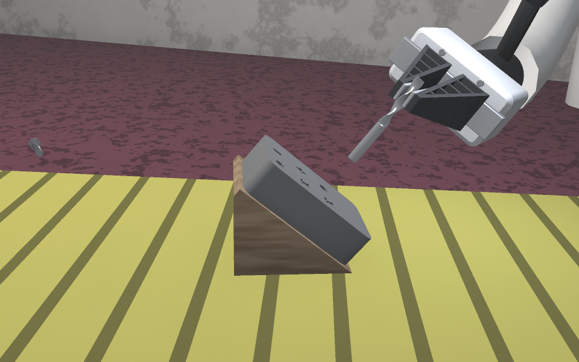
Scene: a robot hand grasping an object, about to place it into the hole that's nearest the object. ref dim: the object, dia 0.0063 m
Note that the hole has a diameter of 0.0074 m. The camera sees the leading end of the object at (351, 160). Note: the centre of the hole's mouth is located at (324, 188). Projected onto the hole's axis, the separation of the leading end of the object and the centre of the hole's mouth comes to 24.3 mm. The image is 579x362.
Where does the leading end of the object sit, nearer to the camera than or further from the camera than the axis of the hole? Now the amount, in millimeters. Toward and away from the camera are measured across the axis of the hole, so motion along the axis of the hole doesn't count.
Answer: Unclear from this view: probably between 1.0 mm nearer and 13.0 mm further. A closer look or another angle would help.

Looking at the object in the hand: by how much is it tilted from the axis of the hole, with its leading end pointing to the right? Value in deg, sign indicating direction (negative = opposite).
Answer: 2

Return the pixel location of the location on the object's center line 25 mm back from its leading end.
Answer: (377, 129)

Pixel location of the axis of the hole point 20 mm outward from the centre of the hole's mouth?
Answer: (345, 165)

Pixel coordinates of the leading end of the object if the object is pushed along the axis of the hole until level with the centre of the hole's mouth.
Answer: (324, 188)
